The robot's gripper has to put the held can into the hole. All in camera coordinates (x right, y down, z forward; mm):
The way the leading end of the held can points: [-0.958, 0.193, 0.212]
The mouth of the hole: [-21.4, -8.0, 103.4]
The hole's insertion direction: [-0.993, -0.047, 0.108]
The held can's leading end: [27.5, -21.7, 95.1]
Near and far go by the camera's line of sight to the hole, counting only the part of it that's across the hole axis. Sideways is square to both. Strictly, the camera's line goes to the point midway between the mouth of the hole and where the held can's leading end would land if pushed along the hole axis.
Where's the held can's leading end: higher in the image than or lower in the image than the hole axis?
higher

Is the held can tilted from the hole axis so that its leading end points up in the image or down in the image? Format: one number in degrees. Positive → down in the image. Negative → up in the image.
15

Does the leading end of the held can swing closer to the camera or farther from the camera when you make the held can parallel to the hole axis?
closer

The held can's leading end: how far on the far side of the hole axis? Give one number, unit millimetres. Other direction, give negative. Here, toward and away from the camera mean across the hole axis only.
-0.7
